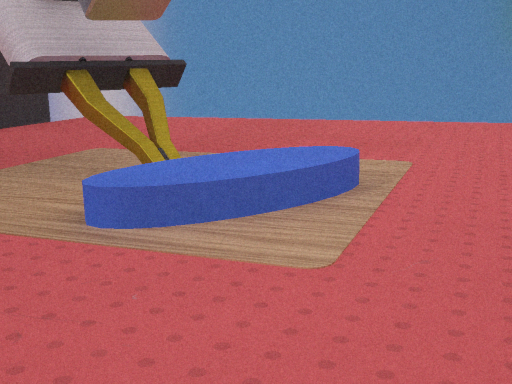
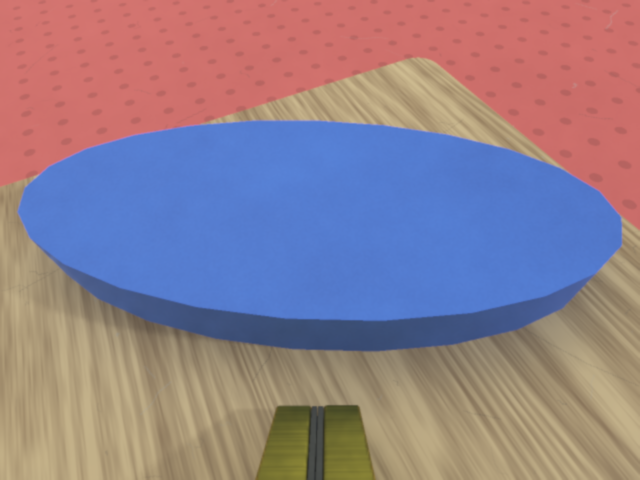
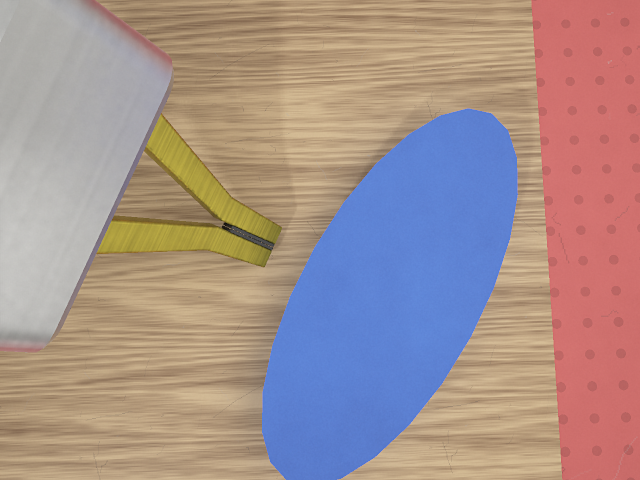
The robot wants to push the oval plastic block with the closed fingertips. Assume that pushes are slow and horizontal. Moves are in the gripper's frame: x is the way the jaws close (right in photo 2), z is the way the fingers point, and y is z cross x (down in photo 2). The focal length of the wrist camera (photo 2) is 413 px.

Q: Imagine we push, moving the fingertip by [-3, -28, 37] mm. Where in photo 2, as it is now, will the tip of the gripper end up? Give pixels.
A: [308, 257]

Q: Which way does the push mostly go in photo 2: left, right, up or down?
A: up

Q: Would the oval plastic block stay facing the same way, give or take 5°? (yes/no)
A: yes
